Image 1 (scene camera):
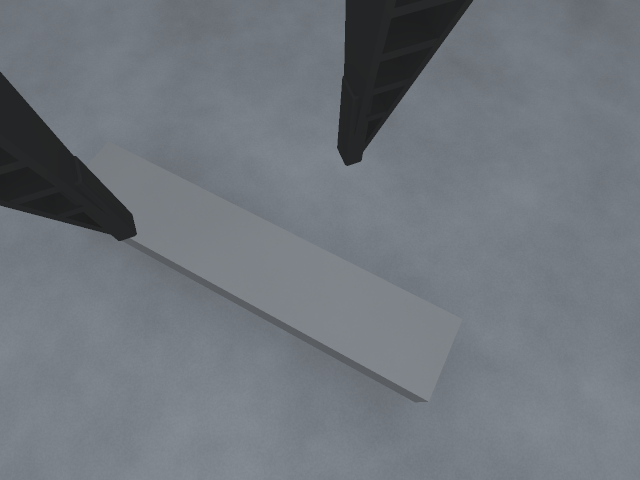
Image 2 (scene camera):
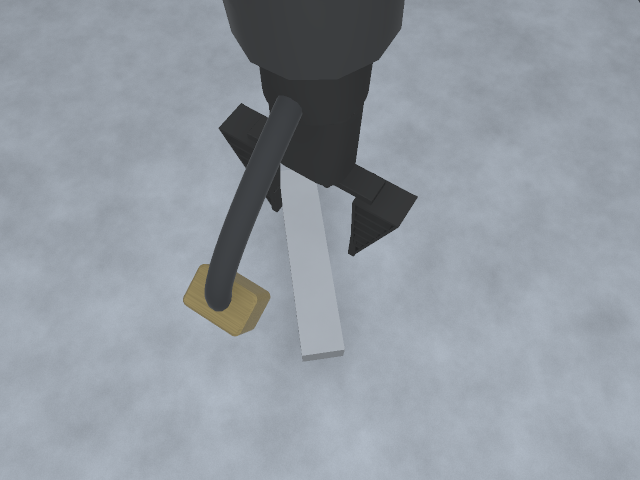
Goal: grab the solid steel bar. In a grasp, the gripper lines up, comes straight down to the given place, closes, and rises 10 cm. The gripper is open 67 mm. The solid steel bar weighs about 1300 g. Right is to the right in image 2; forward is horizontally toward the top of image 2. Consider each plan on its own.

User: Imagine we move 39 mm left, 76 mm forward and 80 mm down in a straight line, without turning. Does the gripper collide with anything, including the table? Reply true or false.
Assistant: true

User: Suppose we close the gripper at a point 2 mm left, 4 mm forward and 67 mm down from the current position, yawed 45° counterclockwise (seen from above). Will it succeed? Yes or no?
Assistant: Yes

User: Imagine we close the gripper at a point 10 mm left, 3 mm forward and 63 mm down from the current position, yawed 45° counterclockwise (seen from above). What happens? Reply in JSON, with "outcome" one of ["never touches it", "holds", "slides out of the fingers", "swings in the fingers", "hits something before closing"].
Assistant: {"outcome": "holds"}

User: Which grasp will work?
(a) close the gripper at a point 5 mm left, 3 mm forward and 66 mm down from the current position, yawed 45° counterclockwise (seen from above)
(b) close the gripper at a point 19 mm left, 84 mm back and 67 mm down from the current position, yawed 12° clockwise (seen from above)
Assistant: (a)

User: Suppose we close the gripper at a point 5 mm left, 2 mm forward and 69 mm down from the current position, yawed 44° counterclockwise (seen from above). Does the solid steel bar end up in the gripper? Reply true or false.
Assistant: true

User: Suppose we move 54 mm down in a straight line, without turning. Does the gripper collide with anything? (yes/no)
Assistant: no

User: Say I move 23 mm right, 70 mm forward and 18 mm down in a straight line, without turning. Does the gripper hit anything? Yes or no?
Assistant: No
